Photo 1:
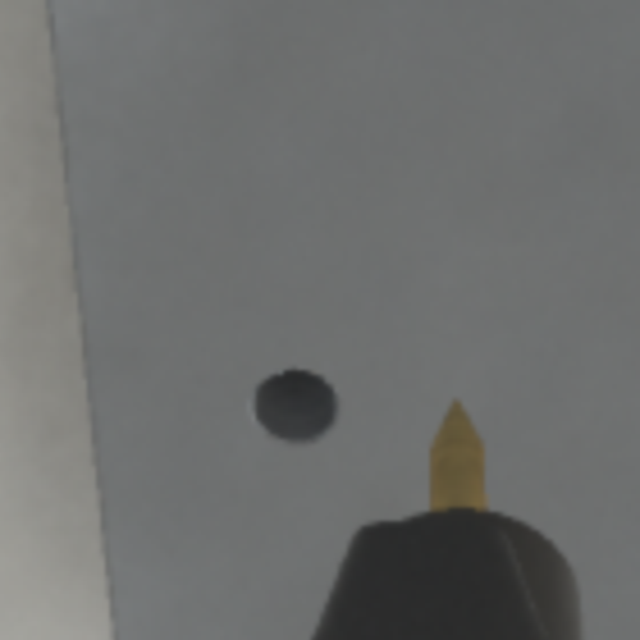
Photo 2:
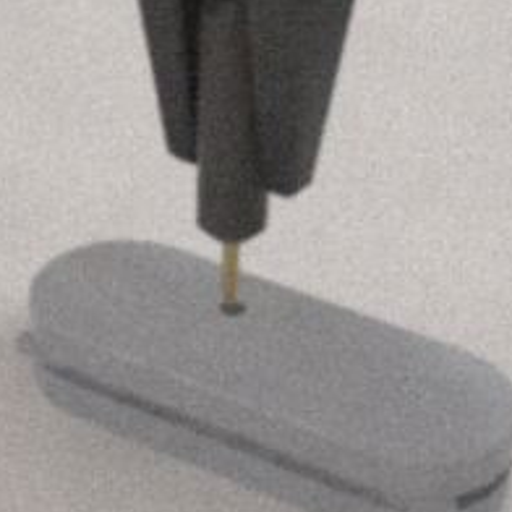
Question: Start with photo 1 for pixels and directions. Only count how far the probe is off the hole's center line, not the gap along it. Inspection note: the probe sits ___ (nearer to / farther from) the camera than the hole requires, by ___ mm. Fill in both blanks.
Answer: Nearer to, 5.2 mm
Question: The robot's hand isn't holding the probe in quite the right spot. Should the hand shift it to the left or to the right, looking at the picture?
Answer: It should shift it to the left.
